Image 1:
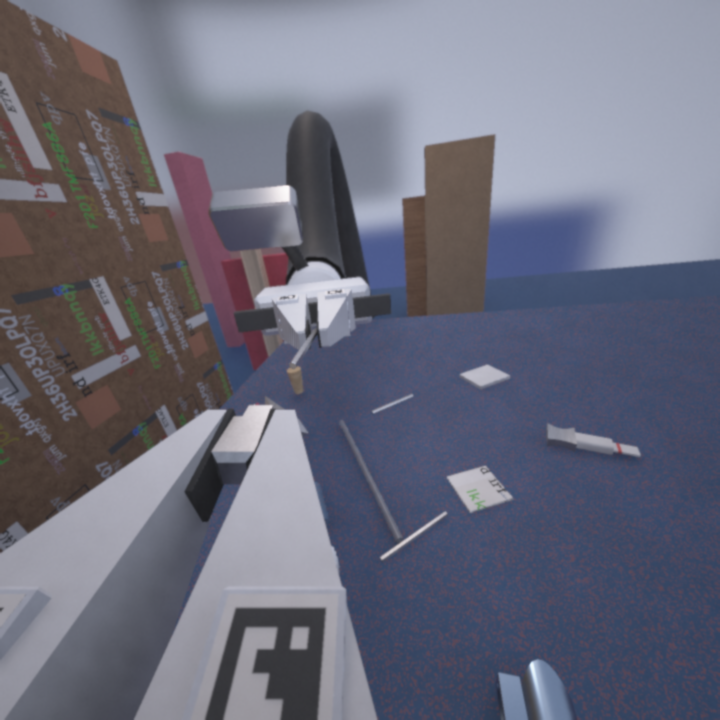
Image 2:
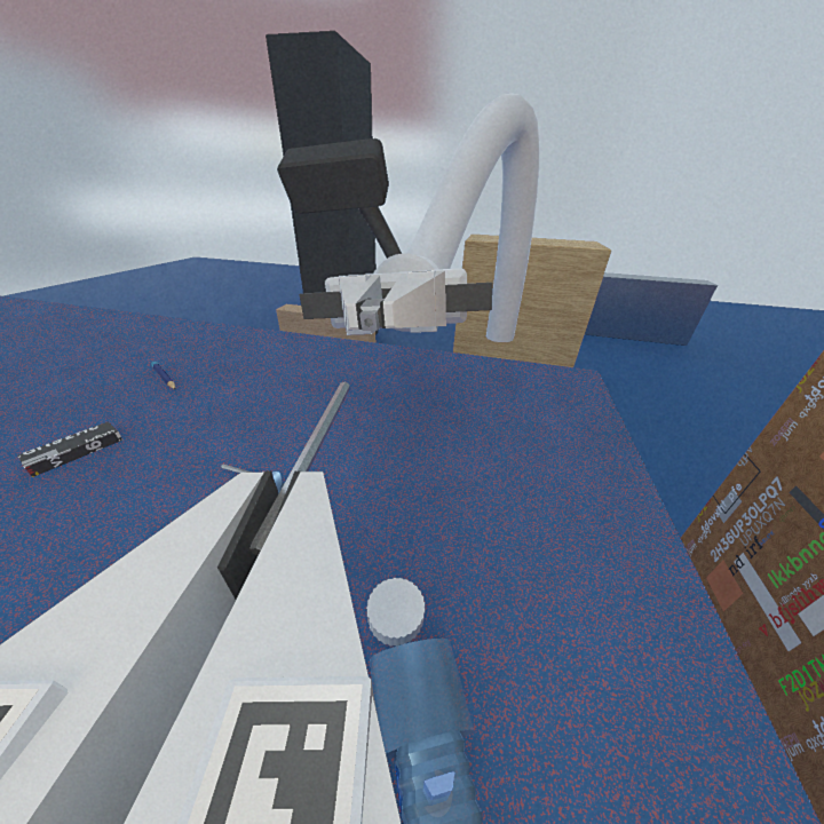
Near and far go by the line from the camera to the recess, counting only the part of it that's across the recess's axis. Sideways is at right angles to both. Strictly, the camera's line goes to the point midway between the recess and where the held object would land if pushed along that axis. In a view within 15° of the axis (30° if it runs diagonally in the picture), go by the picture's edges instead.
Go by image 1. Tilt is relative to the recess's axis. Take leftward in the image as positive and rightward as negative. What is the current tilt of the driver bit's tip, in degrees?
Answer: 4°
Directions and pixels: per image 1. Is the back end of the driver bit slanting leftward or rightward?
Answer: It slants rightward.
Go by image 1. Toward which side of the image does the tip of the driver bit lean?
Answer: Left
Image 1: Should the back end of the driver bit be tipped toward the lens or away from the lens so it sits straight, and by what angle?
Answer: Toward the lens, 3°
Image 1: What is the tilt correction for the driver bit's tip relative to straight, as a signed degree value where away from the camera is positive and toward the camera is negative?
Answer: +3°
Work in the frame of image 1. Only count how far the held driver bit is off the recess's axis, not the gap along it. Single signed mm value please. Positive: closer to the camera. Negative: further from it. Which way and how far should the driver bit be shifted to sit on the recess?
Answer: 7
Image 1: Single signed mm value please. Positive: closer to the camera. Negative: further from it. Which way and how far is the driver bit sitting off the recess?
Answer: -7
